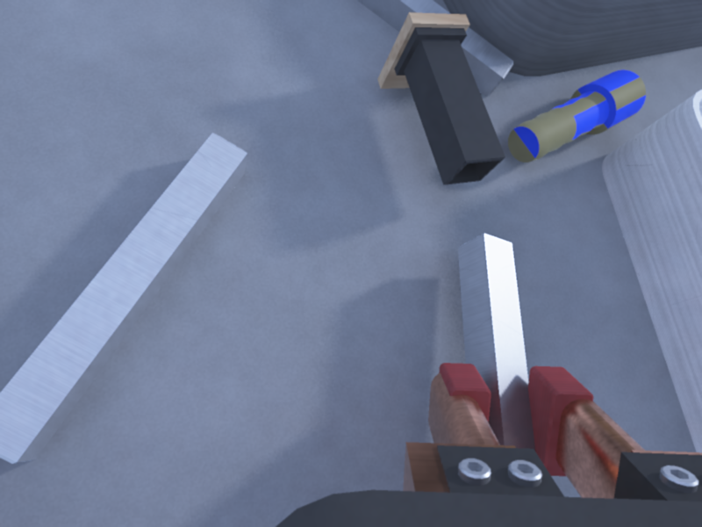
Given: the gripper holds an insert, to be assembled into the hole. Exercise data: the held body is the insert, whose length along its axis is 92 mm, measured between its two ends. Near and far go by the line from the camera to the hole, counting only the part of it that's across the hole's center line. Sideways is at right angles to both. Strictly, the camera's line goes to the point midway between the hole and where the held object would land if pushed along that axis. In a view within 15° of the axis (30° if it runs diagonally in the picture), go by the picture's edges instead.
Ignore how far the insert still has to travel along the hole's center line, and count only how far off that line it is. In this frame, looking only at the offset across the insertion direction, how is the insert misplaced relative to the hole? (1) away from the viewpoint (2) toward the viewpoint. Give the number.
1
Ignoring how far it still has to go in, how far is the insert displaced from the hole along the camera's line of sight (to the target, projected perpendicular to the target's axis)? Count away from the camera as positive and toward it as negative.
+3.6 mm
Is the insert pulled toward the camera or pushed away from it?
pushed
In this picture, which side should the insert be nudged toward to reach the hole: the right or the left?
It should be nudged toward the right.
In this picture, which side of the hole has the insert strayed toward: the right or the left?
It has strayed toward the left.
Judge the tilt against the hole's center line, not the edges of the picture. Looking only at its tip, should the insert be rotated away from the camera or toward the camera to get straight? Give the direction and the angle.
Toward the camera, 13.8°
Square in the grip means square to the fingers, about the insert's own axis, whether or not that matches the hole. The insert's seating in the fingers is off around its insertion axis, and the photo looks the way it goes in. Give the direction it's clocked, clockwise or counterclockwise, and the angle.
clockwise, 29.4°
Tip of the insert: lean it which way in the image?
Left
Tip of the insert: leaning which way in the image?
Right
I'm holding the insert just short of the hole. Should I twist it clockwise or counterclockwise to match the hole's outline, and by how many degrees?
Counterclockwise, 14.1 degrees.
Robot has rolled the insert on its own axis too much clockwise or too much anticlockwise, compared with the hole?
clockwise
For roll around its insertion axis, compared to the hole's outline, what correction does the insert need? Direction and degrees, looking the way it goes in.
Counterclockwise 14.1°
